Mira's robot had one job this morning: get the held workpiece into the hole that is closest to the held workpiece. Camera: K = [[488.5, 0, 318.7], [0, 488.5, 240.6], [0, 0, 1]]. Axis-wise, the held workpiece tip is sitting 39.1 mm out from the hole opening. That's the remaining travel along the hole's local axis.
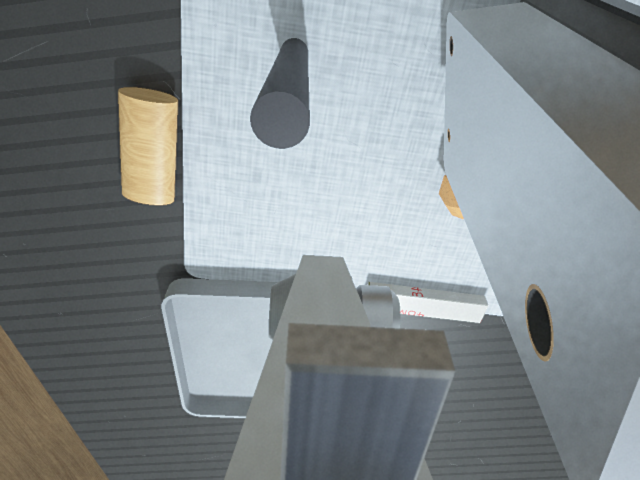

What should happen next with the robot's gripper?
Swing the held workpiece's back end 7 degrees toward the bottom of the picture and 9 degrees further from the camera, pivoting on its tip. Move the held workpiece 4.4 mm toward the bottom of the picture and 3.6 mm nearer to the camera. Then slide it straight in.
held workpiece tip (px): (396, 317)
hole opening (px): (538, 322)
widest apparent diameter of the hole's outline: 68 px
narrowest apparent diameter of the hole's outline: 22 px
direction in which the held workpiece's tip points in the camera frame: [1.00, 0.06, 0.04]
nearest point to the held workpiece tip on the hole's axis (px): (398, 332)
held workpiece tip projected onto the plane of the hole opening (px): (531, 306)
